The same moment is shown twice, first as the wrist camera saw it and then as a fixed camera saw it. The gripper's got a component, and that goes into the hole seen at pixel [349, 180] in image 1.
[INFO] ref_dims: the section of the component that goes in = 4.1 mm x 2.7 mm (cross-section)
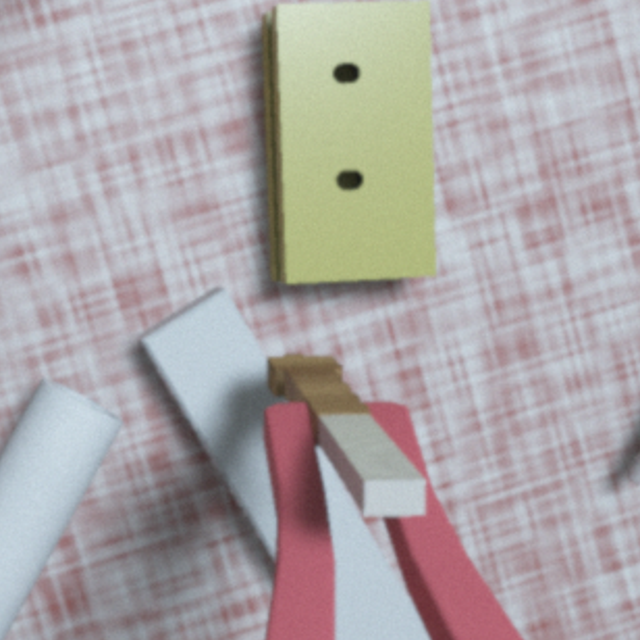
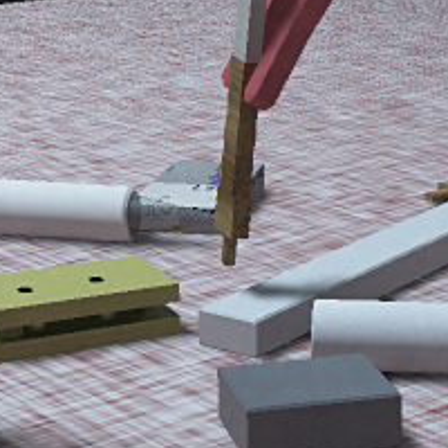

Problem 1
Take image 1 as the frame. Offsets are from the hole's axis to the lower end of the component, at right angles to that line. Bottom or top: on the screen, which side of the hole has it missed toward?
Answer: bottom

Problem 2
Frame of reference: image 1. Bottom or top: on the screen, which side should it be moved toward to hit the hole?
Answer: top

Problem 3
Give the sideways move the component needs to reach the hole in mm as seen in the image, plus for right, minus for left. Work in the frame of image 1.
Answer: +10 mm

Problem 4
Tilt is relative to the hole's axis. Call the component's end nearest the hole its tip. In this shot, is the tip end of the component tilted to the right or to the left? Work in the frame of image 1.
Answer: It's tilted to the right.

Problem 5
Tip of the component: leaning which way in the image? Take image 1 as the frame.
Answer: Right

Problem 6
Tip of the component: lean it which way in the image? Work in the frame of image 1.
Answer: Left

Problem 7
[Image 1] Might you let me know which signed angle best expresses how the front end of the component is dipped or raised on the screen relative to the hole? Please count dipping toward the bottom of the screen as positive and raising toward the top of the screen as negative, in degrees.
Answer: -4.5°

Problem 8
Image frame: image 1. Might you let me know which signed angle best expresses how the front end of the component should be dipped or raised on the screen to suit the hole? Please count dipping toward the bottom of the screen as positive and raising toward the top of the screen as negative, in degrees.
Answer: +4.5°
